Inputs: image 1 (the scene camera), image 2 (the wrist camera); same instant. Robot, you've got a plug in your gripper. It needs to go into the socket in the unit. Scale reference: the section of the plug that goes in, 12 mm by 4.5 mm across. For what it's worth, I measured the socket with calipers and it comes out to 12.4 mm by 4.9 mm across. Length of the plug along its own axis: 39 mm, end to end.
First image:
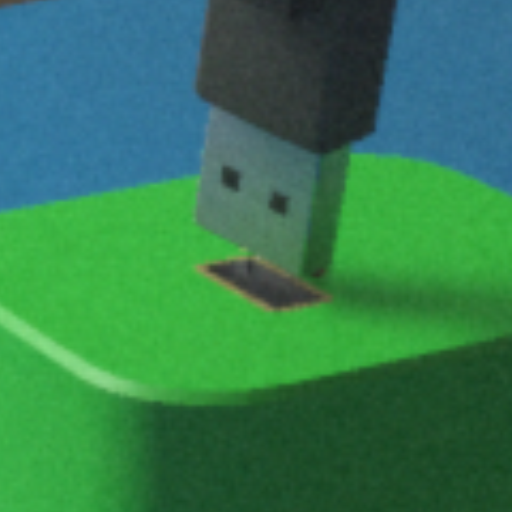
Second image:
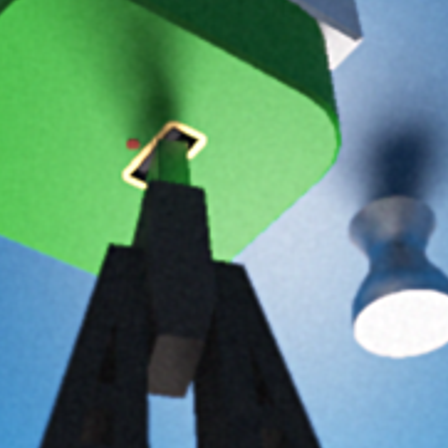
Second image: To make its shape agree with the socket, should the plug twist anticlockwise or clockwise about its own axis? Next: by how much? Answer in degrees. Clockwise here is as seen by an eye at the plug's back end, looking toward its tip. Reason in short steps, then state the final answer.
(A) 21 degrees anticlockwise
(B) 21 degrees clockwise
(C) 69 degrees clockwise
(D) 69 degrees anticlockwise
Across its tip, its midline runs from [147, 172] to [178, 177]
Matched to the socket, that would run from [149, 167] to [176, 181]
So it's rolled about 21° anticlockwise
Answer: B
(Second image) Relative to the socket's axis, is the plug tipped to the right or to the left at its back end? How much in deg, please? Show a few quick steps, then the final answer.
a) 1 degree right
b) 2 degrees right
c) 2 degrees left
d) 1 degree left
Tip at [163, 174]
30 mm back along its center line: [169, 314]
If it were straight, that would be at [157, 349]
The difference has a component of 11.0 px to the right
At about 8.34 px/mm, that's 11.0 / 8.34 = 1.3 mm
Its back end leans asin(1.3 / 30) = 2° that way, so its tip points to the left
Answer: b
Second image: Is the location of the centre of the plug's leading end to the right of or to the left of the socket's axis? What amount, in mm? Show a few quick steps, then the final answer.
Tip at [163, 174], socket at [163, 158]
Gap along the axis ≈ 3.4 mm
Pushed straight in, it lands at [163, 158]
Its miss has a component of 0.2 px to the right
Scale that way ≈ 6.89 px/mm
Offset = 0.2 / 6.89 = 0.0 mm
Answer: 0.0 mm
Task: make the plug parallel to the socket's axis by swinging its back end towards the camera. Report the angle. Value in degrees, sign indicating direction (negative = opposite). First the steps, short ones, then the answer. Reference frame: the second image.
Tip at [163, 174]
30 mm back along its center line: [169, 314]
If it were straight, that would be at [157, 349]
The difference has a component of 30.4 px nearer to the camera
At about 4.81 px/mm, that's 30.4 / 4.81 = 6.3 mm
Its back end leans asin(6.3 / 30) = 12° that way, so its tip points further from the camera
Answer: -12
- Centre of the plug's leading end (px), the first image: [261, 244]
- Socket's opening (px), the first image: [262, 283]
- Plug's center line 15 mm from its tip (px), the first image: [288, 83]
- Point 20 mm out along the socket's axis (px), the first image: [257, 54]
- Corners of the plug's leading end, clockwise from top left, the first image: [190, 223], [224, 210], [333, 266], [300, 280]
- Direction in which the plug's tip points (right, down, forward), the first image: [-0.13, 0.95, 0.29]
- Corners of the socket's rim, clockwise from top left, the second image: [173, 124], [201, 139], [154, 189], [127, 176]
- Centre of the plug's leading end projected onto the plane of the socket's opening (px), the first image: [262, 283]
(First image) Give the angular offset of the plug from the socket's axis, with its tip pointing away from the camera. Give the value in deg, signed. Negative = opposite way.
8
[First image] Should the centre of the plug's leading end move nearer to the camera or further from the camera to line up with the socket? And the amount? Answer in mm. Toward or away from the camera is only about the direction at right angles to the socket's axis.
0.0 mm
